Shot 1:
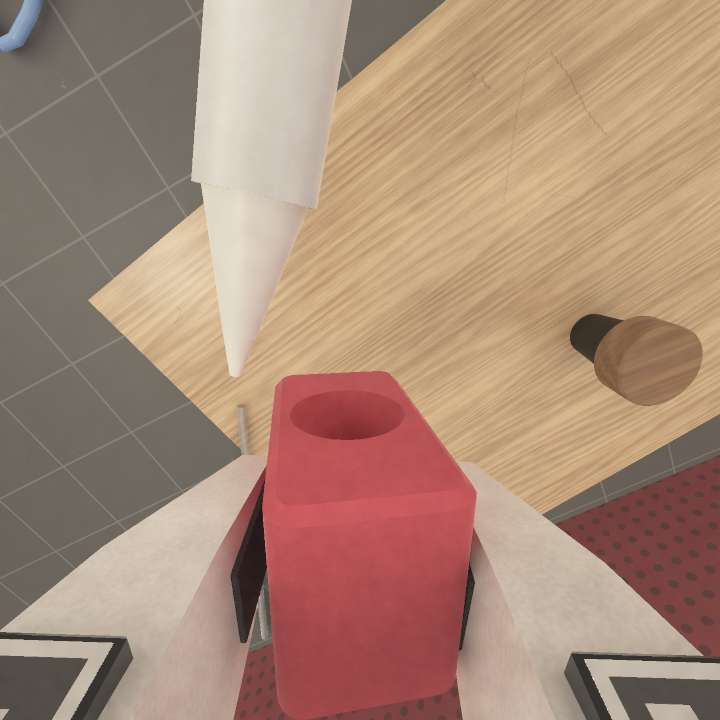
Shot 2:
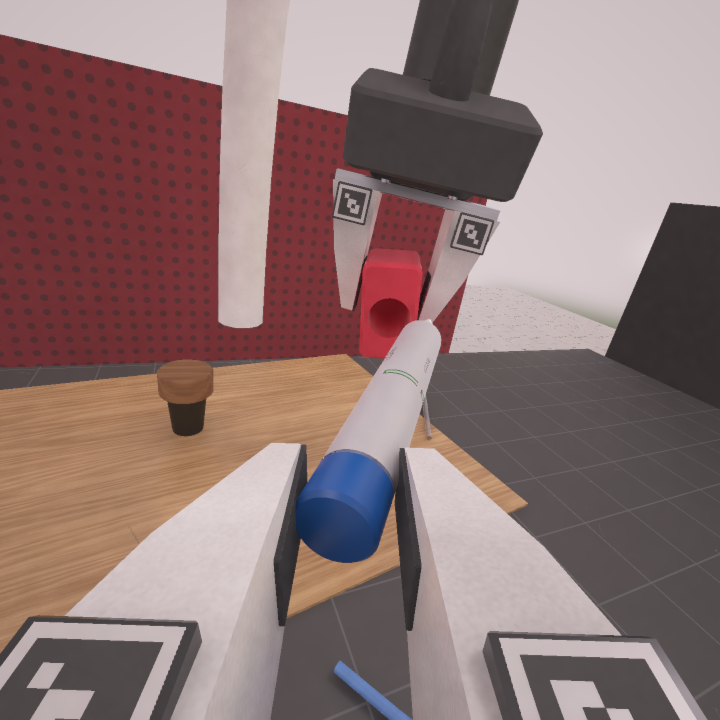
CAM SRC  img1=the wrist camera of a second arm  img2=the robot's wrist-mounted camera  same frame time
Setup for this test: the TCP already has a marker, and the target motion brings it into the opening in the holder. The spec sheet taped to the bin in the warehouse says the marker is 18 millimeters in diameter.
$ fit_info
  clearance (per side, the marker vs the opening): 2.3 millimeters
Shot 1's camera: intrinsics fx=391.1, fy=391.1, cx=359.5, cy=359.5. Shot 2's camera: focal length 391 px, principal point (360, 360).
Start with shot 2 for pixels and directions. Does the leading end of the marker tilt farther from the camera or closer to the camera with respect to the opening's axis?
farther
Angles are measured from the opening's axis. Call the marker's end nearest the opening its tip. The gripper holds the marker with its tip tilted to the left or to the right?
The tip is tilted to the right.
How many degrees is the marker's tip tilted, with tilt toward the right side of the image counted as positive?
11°
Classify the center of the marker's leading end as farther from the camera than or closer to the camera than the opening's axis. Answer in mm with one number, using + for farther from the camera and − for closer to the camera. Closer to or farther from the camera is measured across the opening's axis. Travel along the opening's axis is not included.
-1
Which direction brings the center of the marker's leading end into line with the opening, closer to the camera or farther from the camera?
farther
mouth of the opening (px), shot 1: (347, 411)
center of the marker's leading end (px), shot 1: (235, 374)
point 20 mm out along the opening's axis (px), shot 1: (347, 311)
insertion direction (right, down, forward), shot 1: [-0.01, 0.95, 0.30]
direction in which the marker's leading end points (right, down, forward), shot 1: [-0.21, 0.93, 0.31]
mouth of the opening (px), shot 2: (389, 318)
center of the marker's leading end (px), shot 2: (429, 320)
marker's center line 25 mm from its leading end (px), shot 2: (421, 337)
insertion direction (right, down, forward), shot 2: [0.10, -0.45, 0.89]
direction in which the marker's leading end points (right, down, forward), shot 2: [0.29, -0.38, 0.88]
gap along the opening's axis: 10 mm
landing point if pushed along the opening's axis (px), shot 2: (427, 313)
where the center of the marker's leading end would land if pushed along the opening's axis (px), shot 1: (240, 428)
